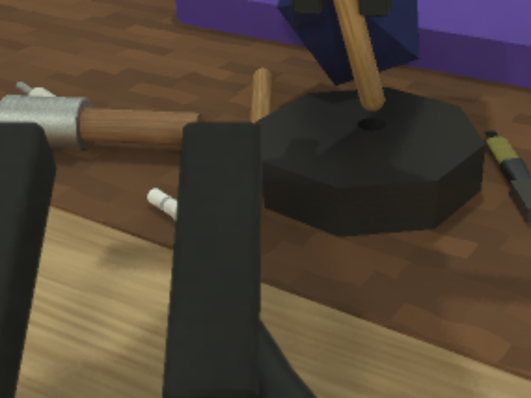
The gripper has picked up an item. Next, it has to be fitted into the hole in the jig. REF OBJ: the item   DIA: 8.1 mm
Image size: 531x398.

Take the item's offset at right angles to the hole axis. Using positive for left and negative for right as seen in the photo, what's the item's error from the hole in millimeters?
-1 mm

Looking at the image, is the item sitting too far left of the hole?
No

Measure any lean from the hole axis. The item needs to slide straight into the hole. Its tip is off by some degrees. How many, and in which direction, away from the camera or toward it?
3.8 degrees, away from the camera.

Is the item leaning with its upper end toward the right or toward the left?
Its upper end is leaning toward the left.
